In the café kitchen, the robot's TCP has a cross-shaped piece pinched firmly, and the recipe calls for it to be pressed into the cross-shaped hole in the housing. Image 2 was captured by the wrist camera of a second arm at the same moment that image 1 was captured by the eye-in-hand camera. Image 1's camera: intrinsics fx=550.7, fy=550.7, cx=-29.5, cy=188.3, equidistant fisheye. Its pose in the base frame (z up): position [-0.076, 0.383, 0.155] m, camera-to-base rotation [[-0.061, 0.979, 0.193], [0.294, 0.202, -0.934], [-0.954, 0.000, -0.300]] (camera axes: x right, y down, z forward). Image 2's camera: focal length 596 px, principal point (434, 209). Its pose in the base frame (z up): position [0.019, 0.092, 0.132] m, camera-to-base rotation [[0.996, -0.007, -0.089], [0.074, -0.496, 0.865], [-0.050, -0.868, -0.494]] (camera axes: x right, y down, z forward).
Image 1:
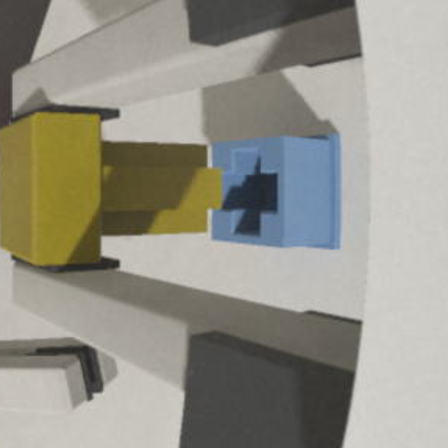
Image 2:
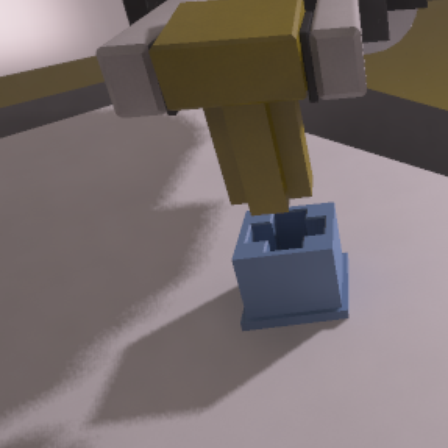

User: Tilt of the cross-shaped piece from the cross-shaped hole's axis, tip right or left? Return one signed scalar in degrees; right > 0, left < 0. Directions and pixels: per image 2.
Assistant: 1
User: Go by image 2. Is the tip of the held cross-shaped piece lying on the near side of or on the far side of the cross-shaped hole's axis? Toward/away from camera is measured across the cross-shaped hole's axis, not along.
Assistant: Near side
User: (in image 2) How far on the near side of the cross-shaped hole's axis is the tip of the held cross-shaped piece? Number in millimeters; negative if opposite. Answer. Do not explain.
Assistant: 3.8
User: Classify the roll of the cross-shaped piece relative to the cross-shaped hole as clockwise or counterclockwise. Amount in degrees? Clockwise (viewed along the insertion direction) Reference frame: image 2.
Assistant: 0°
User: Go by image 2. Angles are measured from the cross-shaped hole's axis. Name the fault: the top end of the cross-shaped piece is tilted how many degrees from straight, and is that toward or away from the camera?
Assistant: 7 degrees toward the camera
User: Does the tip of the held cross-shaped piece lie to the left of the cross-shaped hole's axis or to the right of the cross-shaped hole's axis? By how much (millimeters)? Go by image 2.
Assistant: 1.8 mm left
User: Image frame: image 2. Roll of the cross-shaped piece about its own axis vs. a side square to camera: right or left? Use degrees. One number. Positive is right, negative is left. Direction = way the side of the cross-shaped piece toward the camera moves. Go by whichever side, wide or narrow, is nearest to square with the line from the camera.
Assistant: -12
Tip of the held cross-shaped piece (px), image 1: (197, 188)
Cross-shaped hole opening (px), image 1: (246, 191)
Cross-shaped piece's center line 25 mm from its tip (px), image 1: (123, 188)
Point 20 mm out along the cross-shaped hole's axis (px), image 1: (198, 192)
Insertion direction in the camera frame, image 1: [0.95, 0.00, 0.30]
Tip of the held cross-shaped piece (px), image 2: (273, 190)
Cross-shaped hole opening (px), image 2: (286, 228)
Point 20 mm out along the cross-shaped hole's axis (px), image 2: (276, 176)
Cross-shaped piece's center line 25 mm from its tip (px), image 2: (257, 122)
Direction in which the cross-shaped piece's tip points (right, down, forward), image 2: [0.03, 0.80, 0.60]
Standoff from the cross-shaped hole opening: 17.0 mm
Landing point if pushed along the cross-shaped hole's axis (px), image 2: (282, 235)
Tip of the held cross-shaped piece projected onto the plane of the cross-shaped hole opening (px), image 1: (236, 188)
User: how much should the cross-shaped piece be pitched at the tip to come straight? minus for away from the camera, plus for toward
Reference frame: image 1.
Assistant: -7°
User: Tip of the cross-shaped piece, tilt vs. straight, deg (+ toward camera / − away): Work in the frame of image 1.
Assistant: 7°
